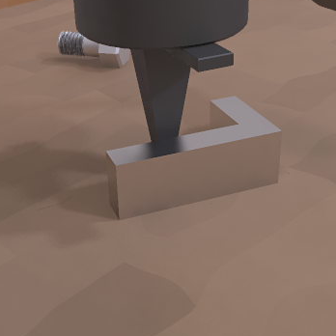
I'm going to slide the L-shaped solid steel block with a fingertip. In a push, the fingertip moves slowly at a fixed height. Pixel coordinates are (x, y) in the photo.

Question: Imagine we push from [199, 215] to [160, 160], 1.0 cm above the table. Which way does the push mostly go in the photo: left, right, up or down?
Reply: up

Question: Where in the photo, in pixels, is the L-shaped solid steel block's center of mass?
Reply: [207, 157]

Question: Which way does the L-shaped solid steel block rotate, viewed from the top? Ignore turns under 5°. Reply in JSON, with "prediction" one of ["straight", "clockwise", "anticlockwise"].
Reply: {"prediction": "clockwise"}
